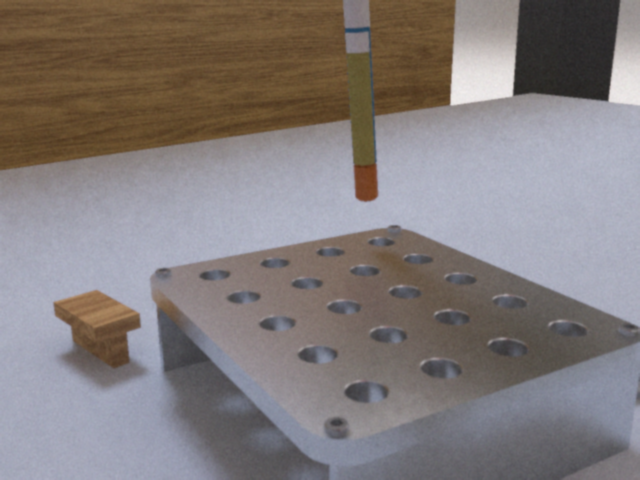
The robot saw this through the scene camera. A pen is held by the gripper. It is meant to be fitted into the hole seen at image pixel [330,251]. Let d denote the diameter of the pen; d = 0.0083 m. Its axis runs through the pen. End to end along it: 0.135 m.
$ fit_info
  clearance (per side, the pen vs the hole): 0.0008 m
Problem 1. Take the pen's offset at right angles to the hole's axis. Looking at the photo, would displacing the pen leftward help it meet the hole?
Yes
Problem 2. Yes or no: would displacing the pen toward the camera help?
Yes
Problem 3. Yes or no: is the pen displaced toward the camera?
No
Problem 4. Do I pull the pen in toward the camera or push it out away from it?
Pull it in toward the camera, 9.0 mm.
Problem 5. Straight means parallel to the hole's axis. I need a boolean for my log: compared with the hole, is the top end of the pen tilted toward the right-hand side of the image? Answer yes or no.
no
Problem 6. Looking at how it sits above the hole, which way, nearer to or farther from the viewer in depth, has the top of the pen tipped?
Toward the viewer
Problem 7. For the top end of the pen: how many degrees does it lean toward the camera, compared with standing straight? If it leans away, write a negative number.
+2°
